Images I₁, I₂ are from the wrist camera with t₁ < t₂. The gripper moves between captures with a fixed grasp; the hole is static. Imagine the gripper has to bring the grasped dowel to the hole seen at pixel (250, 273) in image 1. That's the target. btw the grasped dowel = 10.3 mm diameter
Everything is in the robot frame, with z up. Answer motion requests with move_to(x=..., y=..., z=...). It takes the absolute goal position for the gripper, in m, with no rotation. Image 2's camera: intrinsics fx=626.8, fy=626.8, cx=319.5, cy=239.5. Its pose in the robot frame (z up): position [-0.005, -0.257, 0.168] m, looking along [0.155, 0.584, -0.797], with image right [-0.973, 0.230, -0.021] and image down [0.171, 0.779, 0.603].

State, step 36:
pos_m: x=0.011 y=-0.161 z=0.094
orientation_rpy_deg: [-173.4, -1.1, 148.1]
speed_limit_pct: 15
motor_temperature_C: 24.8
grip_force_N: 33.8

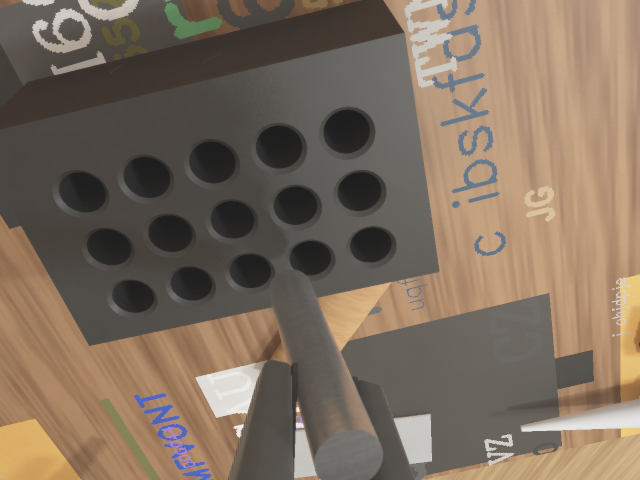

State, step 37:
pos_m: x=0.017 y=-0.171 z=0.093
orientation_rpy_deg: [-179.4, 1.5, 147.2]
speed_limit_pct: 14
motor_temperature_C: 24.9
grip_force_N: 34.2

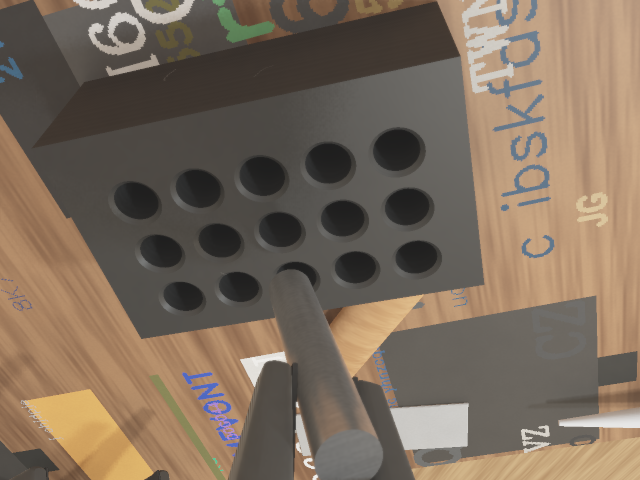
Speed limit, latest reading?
14%
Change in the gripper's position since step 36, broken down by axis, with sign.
x=0.006 y=-0.010 z=-0.001
